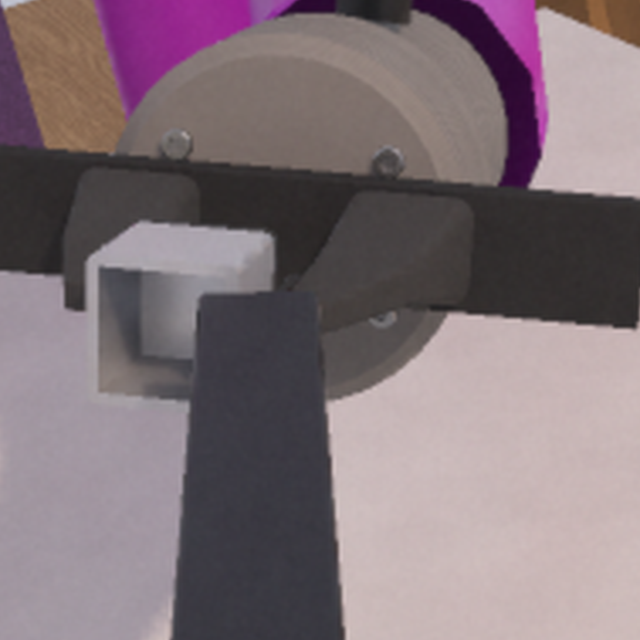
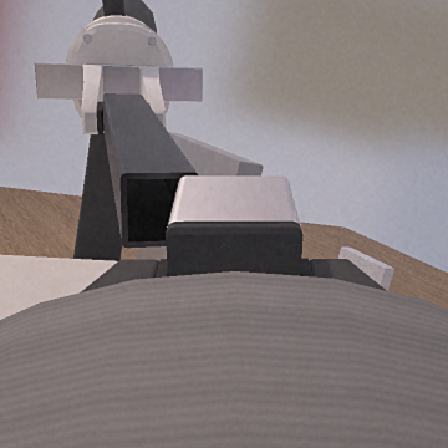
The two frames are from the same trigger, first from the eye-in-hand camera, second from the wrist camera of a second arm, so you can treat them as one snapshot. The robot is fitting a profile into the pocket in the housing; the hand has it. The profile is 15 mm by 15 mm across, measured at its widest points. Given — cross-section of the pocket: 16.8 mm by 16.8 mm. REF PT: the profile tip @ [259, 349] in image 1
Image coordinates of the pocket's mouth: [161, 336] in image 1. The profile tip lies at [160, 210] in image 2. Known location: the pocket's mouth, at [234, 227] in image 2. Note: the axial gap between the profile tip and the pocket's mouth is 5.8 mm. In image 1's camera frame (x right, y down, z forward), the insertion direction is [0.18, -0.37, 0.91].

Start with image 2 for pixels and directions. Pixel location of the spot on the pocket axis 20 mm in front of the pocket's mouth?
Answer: [234, 190]

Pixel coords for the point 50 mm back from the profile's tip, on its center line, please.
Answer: [139, 155]

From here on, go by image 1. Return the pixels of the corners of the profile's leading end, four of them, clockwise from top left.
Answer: [197, 293], [318, 290], [320, 404], [202, 407]

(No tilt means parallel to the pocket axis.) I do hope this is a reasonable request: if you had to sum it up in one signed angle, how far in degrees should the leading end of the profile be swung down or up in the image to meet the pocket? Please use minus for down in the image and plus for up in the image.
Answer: -4°

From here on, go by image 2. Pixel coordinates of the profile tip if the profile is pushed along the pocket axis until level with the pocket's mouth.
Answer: [157, 222]

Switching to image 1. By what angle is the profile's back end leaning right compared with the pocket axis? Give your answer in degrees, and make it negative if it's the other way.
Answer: +13

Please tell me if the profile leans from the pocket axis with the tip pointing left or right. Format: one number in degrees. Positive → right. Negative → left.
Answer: -13

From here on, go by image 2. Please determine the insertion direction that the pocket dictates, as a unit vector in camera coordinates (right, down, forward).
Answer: [0.03, 0.43, -0.90]

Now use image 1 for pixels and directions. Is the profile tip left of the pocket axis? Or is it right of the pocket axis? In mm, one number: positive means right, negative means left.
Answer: +14.4

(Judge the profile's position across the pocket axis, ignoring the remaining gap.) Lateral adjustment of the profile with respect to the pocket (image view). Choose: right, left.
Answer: Left

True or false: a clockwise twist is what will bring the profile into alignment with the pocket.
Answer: True

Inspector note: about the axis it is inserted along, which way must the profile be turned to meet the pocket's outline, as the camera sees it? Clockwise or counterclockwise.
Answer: clockwise

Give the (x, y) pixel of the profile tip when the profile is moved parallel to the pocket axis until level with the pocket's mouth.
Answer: [270, 338]

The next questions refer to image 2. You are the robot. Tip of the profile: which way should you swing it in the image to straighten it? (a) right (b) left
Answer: b

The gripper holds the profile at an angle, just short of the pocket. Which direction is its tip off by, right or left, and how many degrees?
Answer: Right, 12 degrees
